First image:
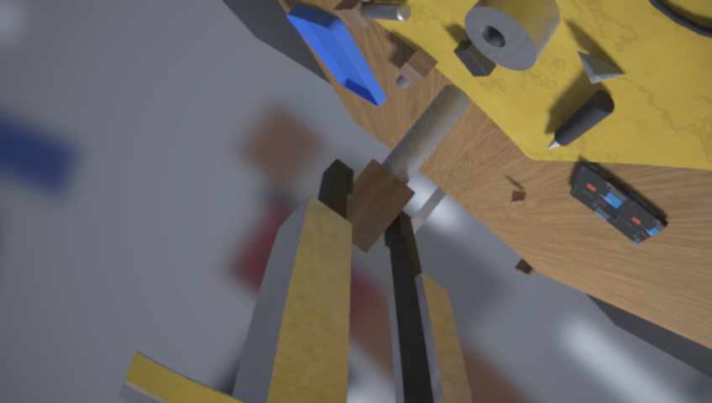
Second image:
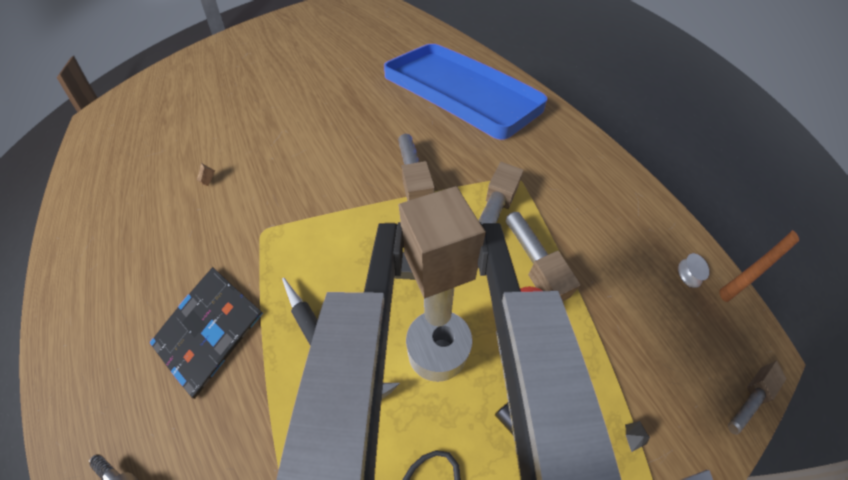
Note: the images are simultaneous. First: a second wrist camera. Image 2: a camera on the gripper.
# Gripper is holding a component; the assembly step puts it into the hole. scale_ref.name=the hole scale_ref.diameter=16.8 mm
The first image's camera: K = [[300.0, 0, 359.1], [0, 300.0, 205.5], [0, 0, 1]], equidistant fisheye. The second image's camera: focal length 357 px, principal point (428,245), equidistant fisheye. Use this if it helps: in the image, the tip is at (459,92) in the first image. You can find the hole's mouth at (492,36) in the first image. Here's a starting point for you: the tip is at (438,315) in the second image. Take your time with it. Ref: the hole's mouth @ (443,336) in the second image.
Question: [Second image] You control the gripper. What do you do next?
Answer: Shift the component 5.0 mm right and 0.8 mm farther from the camera. Then guide it straight in.
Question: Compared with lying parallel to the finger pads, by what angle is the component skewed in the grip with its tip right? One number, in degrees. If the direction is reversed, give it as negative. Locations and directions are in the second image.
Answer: 1
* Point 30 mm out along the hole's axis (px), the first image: (466,69)
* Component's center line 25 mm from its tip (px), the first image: (431,127)
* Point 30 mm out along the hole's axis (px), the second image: (445,322)
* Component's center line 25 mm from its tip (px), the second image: (438,297)
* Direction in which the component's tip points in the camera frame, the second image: [0.01, 0.57, 0.82]
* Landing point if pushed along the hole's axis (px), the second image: (436,336)
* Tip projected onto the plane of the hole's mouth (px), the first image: (498,43)
